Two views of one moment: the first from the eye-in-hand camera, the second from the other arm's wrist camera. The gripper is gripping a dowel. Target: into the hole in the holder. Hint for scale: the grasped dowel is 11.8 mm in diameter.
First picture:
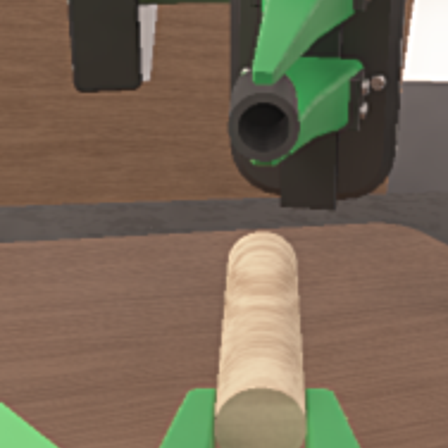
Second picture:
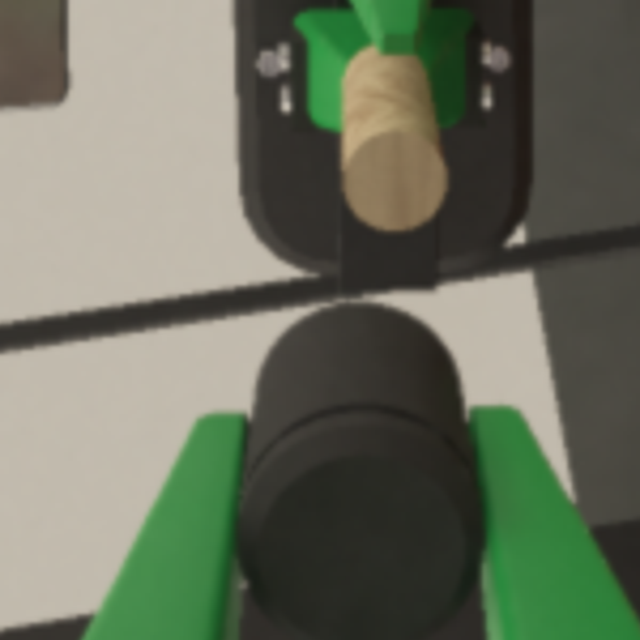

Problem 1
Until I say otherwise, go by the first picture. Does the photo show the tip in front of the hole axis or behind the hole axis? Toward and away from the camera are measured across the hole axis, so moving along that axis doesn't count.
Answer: Behind

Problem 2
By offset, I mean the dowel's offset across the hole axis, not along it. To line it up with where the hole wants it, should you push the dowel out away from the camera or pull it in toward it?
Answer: Pull in

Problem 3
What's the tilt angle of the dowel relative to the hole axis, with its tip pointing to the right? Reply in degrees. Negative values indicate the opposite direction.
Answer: 0

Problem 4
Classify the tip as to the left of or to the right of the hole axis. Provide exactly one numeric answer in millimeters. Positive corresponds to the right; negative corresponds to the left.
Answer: 0.0
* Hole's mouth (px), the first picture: (263, 127)
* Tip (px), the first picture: (262, 263)
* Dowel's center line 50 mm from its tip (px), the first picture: (260, 425)
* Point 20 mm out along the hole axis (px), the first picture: (263, 154)
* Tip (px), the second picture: (394, 180)
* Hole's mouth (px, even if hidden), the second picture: (358, 400)
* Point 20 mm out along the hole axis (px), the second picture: (357, 316)
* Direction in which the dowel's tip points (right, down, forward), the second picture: [0.04, 0.19, -0.98]
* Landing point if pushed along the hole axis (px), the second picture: (416, 399)
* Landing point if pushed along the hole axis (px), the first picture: (263, 146)
